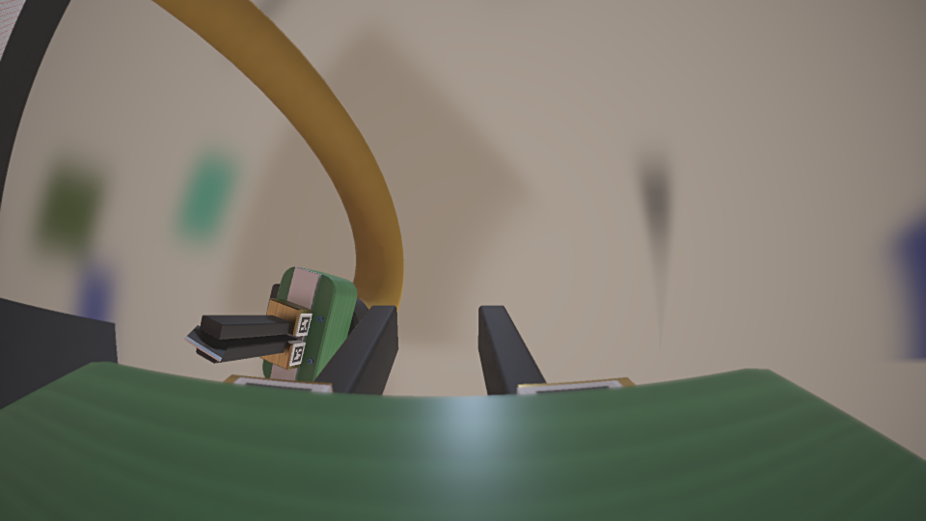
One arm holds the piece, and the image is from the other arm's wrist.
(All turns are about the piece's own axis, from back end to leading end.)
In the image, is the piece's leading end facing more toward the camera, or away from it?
Toward
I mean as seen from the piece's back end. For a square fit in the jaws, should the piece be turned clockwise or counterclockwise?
Clockwise
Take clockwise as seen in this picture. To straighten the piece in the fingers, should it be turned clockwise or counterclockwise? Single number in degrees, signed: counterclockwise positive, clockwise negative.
16
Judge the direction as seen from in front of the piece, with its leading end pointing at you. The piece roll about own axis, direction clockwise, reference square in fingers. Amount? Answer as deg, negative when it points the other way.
16
